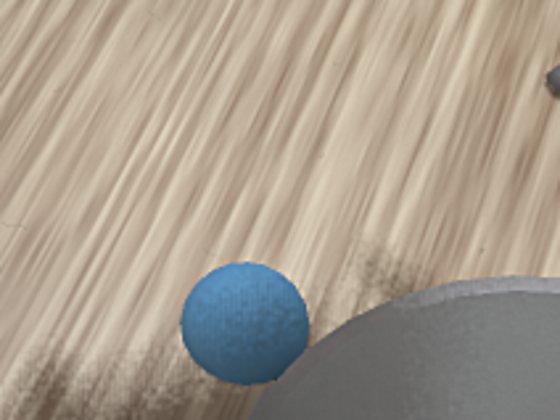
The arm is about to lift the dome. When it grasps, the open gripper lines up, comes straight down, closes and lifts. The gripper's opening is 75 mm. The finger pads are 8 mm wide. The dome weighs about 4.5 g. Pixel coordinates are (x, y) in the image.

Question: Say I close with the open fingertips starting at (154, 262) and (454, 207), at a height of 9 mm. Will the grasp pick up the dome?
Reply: No
